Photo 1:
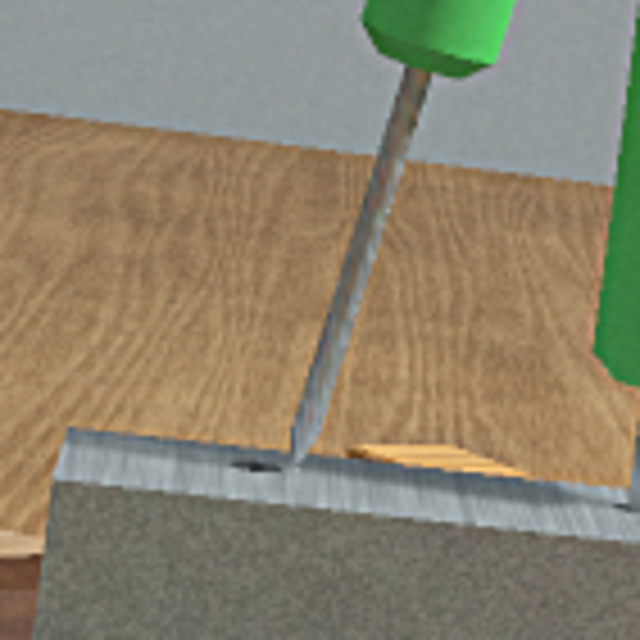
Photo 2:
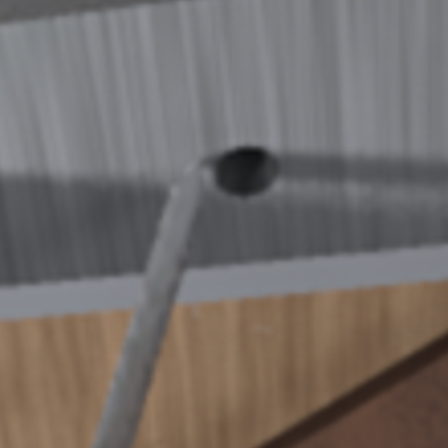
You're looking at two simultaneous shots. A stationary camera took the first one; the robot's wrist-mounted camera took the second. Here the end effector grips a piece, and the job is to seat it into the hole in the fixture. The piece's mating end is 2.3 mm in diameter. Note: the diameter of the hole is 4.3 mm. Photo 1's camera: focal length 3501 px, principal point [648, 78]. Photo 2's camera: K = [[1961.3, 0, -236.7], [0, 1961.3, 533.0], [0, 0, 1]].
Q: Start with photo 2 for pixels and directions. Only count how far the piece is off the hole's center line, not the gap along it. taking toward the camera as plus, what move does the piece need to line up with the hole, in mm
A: -1.0 mm

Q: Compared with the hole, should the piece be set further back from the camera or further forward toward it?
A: Further back

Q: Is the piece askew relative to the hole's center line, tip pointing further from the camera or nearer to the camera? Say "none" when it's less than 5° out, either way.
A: none

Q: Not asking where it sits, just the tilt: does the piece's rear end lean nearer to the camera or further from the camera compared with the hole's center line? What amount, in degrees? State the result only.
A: 2° nearer

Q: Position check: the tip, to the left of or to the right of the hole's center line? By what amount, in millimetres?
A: 3.1 mm left

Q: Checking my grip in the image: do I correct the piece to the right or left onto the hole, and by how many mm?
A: Right, 3.1 mm

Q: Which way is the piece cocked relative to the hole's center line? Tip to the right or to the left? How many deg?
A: 10° right

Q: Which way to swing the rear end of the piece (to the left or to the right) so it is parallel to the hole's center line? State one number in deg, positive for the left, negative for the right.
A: -10
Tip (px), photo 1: [292, 471]
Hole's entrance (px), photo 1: [253, 466]
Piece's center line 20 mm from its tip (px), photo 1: [367, 234]
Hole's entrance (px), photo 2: [246, 171]
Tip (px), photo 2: [197, 163]
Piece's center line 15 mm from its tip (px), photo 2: [153, 309]
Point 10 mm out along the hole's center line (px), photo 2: [248, 271]
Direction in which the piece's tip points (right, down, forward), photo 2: [0.32, -0.72, 0.62]
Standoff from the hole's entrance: 0.2 mm
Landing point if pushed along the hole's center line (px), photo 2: [197, 161]
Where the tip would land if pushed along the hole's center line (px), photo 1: [292, 473]

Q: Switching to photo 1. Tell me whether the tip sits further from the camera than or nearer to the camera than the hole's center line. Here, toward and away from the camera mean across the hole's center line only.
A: Nearer

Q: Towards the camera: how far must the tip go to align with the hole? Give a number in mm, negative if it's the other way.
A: -1.2
